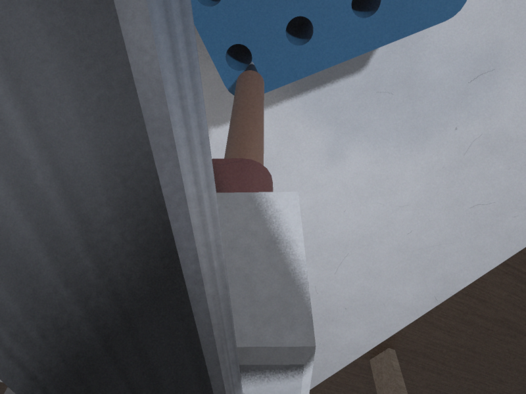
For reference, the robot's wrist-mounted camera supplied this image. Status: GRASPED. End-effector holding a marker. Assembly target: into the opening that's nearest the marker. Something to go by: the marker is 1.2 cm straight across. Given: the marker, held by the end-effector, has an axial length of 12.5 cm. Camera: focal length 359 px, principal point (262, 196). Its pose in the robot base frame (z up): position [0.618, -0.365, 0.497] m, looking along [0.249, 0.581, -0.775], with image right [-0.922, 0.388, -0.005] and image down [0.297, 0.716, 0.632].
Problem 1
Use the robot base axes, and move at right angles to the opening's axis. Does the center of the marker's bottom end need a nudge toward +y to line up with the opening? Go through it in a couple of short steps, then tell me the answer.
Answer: Move to the right ≈ -6.8 mm, along [-0.85, 0.53, 0.00]
Move further from the camera ≈ -1.0 mm, along [0.53, 0.85, 0.00]
y: -6.8 × 0.53 + -1.0 × 0.85 = -4.5 mm
=> No
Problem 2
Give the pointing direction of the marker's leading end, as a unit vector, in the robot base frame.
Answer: [0.00, 0.00, -1.00]
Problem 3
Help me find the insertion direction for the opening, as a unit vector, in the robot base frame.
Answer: [0.00, 0.00, -1.00]
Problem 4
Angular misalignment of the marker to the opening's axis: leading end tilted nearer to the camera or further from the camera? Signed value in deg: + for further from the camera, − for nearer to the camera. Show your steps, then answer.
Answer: If it were straight, the marker would be seen about 19° from end-on
It's seen about 19° from end-on
Its back end leans 19 - 19 = 0°
=> 0
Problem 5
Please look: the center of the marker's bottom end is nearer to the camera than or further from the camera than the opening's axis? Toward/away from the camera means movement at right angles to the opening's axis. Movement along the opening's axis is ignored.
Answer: Further
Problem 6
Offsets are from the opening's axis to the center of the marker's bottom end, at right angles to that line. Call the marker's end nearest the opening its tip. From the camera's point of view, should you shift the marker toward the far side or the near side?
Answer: The near side
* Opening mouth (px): (238, 57)
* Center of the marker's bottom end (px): (252, 63)
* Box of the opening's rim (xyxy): [225, 43, 252, 70]
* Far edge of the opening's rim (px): (237, 70)
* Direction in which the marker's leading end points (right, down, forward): [0.01, -0.63, 0.78]
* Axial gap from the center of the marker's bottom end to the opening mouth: 1.6 mm
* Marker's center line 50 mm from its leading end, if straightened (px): (248, 107)
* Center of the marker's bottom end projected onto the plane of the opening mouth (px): (252, 61)
